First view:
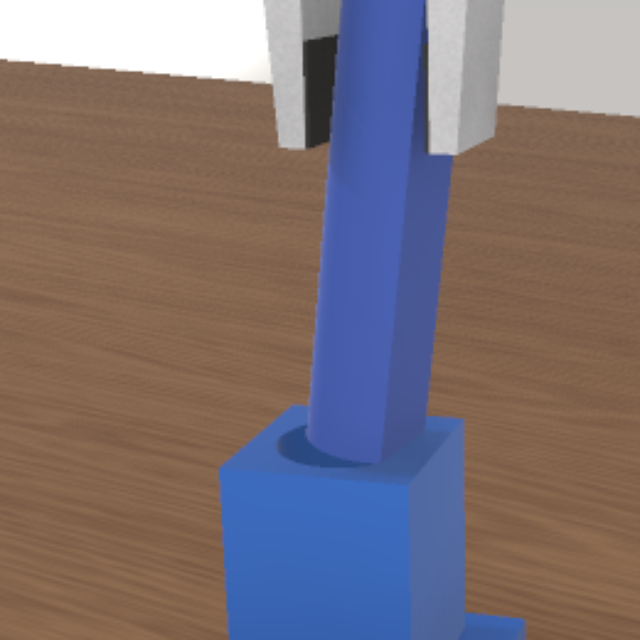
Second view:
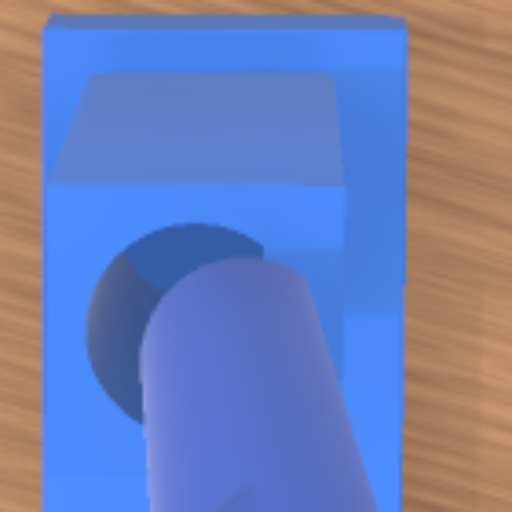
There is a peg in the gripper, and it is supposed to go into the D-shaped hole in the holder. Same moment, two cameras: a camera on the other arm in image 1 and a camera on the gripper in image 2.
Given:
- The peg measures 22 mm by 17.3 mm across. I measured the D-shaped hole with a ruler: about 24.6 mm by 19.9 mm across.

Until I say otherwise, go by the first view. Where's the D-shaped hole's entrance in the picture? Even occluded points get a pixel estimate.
(346, 442)

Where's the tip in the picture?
(370, 437)

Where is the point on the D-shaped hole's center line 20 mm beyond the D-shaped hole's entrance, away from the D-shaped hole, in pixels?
(343, 333)

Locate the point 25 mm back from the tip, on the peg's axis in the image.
(383, 301)

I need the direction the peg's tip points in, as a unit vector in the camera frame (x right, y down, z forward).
[-0.12, 0.95, 0.30]

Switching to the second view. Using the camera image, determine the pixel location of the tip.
(240, 354)

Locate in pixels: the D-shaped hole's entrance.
(195, 330)

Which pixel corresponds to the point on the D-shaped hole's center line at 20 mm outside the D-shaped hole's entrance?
(184, 422)

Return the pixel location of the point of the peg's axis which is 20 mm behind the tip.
(258, 448)

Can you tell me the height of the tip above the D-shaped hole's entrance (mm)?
1.9 mm

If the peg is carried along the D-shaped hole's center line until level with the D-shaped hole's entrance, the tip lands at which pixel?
(240, 346)

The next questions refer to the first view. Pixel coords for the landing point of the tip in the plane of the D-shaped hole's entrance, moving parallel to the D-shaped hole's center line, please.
(370, 448)

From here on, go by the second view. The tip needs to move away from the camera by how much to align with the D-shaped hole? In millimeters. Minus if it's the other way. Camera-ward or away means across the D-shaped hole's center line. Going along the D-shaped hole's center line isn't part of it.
-1.4

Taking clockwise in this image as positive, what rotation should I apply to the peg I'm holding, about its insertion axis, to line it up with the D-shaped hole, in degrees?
-7°

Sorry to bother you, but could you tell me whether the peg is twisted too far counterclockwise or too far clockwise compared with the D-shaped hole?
Clockwise

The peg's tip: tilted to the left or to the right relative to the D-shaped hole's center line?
left

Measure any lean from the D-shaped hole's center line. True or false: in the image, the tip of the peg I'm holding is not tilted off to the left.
False

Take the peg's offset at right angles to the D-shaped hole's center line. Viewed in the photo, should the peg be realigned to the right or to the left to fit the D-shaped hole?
Left

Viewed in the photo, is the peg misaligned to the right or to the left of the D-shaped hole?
Right

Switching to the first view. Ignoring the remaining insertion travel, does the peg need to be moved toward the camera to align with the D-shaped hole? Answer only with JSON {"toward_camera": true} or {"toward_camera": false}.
{"toward_camera": false}

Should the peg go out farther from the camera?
Yes
